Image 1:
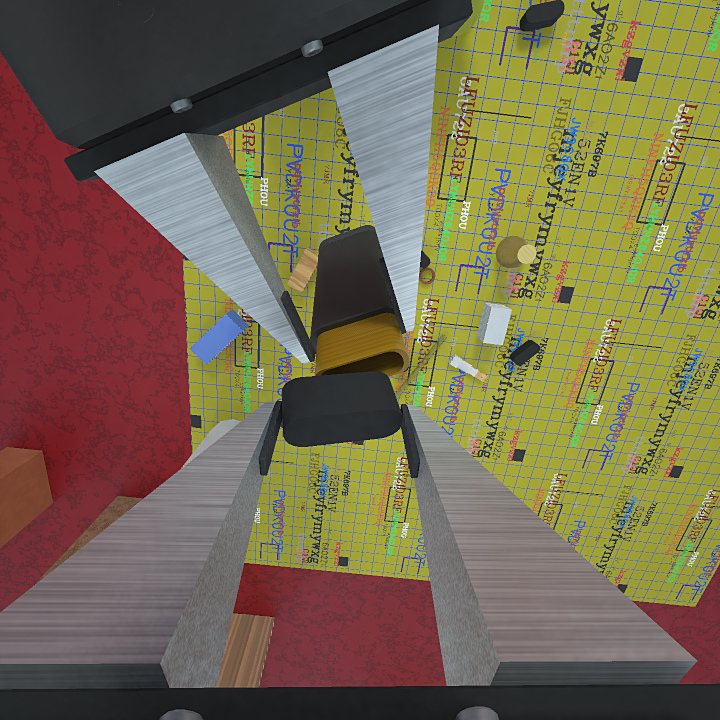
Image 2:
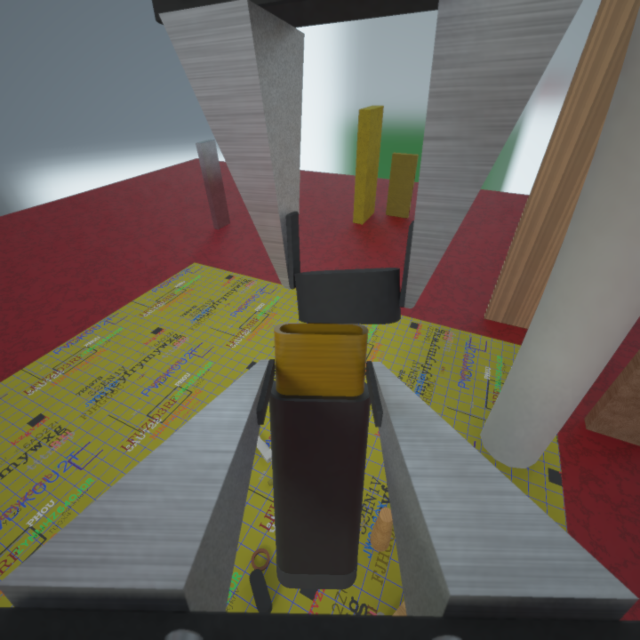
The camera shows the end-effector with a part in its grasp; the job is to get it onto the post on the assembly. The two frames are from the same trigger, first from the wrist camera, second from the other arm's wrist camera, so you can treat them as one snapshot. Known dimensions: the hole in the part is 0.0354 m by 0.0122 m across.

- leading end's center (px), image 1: (337, 388)
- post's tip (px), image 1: (361, 371)
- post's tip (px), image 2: (321, 328)
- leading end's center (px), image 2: (347, 319)
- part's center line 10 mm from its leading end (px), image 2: (346, 291)
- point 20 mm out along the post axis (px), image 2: (322, 274)
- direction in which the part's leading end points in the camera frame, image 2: [0.07, 0.97, 0.22]
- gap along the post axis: 3 mm
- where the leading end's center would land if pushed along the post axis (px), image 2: (347, 327)
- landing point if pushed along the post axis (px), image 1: (337, 382)
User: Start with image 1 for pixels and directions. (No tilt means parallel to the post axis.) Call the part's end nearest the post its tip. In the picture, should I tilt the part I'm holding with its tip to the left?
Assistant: No
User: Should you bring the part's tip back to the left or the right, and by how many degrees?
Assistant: The right, 7°
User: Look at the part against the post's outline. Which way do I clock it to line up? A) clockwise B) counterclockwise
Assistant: B
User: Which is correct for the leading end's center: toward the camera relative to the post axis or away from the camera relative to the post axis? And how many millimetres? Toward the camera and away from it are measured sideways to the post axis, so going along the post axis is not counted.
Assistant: away, 4 mm
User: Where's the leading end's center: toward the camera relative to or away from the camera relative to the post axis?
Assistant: away
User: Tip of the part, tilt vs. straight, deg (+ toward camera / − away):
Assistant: 6°
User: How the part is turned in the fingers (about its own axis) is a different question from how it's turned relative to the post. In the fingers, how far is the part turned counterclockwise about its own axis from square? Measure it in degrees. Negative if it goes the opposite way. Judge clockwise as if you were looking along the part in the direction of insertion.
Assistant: -1
